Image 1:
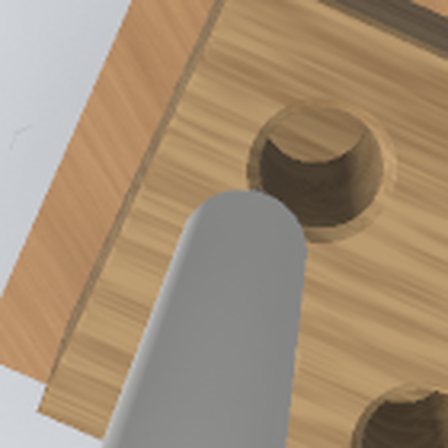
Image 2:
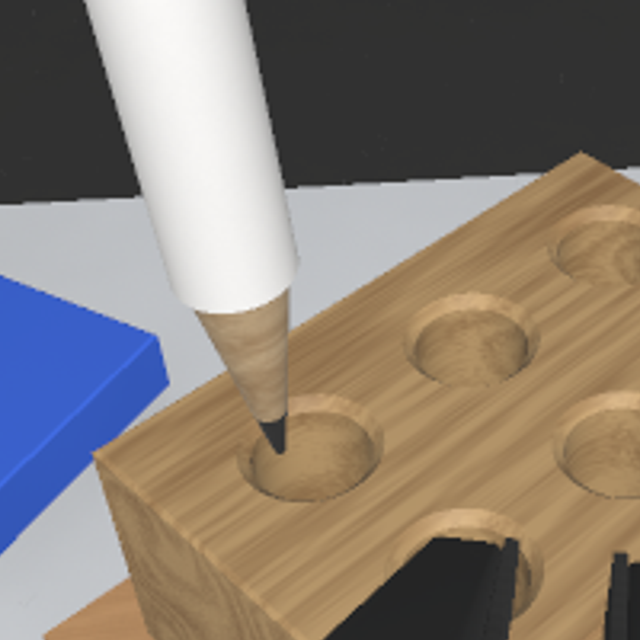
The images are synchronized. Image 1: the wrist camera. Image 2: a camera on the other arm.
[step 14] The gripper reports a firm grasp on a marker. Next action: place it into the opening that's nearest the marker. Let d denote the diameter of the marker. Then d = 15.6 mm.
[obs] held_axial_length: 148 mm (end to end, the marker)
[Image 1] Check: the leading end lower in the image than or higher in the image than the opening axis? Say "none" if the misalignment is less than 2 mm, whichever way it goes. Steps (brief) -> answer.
Leading end at [256, 192], opening at [321, 171]
Gap along the axis ≈ 8.8 mm
Pushed straight in, it lands at [257, 177]
Its miss has a component of 7.8 px down in the image
Scale that way ≈ 6.76 px/mm
Offset = 7.8 / 6.76 = 1.2 mm
So: none
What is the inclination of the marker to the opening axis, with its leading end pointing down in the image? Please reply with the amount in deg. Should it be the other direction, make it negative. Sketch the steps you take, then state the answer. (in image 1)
Leading end at [256, 192]
50 mm back along its center line: [233, 289]
If it were straight, that would be at [252, 300]
The difference has a component of 10.7 px up in the image
At about 8.37 px/mm, that's 10.7 / 8.37 = 1.3 mm
Its tail end leans asin(1.3 / 50) = 1° that way, so its leading end points down in the image
So: +1
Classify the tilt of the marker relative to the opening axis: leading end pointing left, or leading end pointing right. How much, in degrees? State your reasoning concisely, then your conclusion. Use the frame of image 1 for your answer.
Leading end at [256, 192]
50 mm back along its center line: [233, 289]
If it were straight, that would be at [252, 300]
The difference has a component of 19.6 px left
At about 8.8 px/mm, that's 19.6 / 8.8 = 2.2 mm
Its tail end leans asin(2.2 / 50) = 3° that way, so its leading end points right
So: Right, 3 degrees
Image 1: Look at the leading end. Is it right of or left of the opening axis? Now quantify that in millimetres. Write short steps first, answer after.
Leading end at [256, 192], opening at [321, 171]
Gap along the axis ≈ 8.8 mm
Pushed straight in, it lands at [257, 177]
Its miss has a component of 64.0 px left
Scale that way ≈ 6.97 px/mm
Offset = 64.0 / 6.97 = 9.2 mm
So: Left, 9.2 mm
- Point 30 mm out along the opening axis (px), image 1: [327, 226]
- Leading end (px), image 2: [280, 450]
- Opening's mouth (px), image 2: [310, 446]
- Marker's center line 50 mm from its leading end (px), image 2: [205, 155]
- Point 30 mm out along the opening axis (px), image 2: [285, 288]
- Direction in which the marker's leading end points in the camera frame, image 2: [0.05, 0.69, 0.72]
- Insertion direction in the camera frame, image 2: [0.01, 0.72, 0.70]
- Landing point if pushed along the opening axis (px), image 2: [288, 493]
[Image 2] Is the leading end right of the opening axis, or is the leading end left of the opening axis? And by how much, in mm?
Left, 4.2 mm
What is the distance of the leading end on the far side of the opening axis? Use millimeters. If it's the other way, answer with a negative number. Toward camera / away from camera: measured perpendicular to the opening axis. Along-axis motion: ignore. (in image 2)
-8.2
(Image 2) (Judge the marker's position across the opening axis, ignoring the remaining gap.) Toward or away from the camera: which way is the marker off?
Toward the camera
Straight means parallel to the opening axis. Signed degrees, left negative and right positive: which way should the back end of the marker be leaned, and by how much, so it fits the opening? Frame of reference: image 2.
+3°
